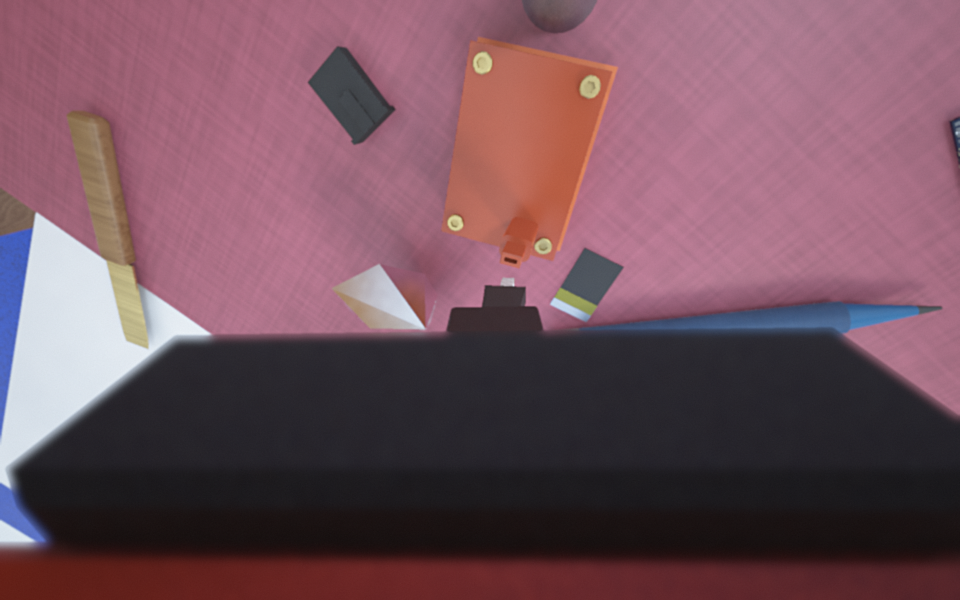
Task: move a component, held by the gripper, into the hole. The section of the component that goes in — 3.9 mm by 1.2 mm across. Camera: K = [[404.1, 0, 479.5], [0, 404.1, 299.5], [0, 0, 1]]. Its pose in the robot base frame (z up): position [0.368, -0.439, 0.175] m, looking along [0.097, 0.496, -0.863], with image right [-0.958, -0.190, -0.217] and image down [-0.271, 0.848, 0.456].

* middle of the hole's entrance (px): (510, 260)
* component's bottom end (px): (508, 279)
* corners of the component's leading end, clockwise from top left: (502, 277), (515, 278), (514, 281), (502, 281)
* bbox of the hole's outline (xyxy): [503, 256, 517, 264]
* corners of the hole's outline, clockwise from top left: (504, 256), (517, 260), (516, 264), (503, 261)
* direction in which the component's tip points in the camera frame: [0.15, -0.46, 0.88]
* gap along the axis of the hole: 8.7 mm
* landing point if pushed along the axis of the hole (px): (512, 268)
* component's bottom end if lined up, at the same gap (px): (506, 271)
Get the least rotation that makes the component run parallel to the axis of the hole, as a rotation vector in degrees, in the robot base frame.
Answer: [-1, 4, 0]
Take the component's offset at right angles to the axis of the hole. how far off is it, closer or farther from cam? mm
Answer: farther, 2.2 mm
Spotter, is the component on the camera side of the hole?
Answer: No
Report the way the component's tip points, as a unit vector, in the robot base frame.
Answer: [0.06, 0.02, -1.00]
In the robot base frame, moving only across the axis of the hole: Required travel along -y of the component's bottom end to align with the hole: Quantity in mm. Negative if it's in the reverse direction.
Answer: 2.4
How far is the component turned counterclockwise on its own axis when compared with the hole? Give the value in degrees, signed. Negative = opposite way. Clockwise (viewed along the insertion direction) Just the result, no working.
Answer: 12.9
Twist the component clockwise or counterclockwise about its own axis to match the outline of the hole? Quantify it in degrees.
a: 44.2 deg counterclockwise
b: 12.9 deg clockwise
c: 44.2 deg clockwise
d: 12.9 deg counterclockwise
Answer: b
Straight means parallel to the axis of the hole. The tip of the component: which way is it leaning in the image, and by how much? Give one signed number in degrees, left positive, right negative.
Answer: 3.5°
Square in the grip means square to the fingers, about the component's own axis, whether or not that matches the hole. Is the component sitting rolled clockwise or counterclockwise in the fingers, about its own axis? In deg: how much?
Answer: 0.0 deg
